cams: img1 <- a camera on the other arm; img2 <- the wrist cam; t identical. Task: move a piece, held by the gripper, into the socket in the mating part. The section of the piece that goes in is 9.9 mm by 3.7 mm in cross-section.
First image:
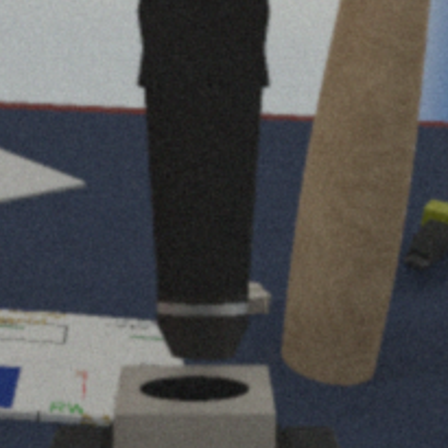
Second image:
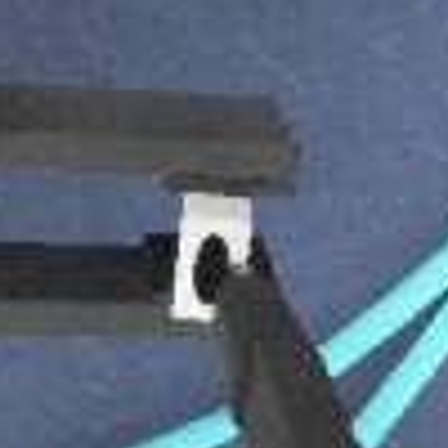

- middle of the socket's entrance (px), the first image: [194, 388]
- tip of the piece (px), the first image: [202, 356]
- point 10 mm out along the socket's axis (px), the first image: [194, 294]
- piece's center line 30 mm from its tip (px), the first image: [203, 70]
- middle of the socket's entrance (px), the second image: [211, 270]
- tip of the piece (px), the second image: [235, 283]
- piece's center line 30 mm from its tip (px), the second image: [282, 399]
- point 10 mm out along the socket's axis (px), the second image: [209, 303]
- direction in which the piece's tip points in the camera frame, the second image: [-0.28, -0.37, 0.88]
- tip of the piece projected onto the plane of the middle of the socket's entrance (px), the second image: [235, 277]
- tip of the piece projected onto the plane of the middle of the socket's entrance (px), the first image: [202, 371]
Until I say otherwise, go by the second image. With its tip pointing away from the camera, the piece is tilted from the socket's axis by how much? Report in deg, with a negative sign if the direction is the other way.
-1
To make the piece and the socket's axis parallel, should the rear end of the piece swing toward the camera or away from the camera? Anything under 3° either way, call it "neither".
neither
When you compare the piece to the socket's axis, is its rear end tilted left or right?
right
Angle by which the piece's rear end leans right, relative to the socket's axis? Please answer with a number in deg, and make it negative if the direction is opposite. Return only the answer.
11
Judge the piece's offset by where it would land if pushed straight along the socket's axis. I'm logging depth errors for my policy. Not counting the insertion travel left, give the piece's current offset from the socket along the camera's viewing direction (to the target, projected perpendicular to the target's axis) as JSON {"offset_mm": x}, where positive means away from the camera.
{"offset_mm": 1}
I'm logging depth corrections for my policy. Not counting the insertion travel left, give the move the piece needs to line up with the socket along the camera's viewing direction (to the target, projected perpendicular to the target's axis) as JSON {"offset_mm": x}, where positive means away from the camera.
{"offset_mm": -1}
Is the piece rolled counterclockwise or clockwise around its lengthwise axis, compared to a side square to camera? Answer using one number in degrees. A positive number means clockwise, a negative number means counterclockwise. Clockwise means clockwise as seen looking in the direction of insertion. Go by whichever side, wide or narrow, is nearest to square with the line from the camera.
26
